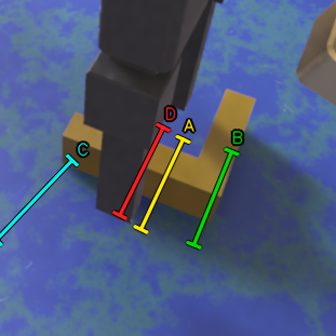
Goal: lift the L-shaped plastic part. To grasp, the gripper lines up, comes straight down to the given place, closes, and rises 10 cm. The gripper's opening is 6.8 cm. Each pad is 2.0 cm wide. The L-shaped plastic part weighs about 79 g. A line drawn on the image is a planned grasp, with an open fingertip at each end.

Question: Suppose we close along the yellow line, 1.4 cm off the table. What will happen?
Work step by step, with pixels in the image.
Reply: Open fingertips: [140, 229] and [183, 139]
Way in: clear.
The fingers overlap it by 1.6 cm from their tips.
Width at the pads: 1.8 cm
Once gripped, the pads press on it head-on.
Weight: about 79 g
Center of mass: [172, 157], 1.4 cm horizontally from the middle of where it's gripped
The pads can hold that.
Answer: It's held firmly, and lifts cleanly.
